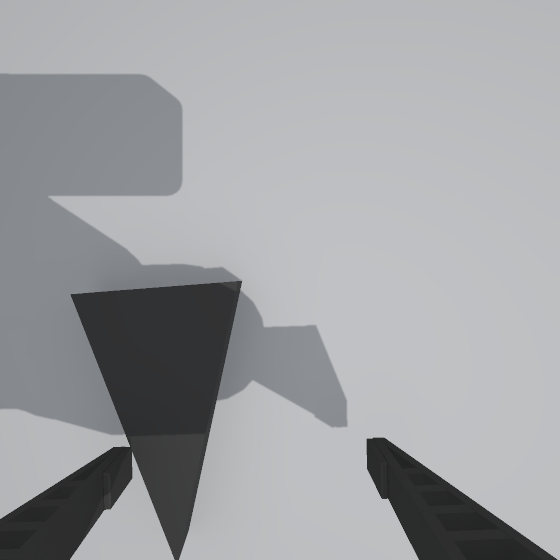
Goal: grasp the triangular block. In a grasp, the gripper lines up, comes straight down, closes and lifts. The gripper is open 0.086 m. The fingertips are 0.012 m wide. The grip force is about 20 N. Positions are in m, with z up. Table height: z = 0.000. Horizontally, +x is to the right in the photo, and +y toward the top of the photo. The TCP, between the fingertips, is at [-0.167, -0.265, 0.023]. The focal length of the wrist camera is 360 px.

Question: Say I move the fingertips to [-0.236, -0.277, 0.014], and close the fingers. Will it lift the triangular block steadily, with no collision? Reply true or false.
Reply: false
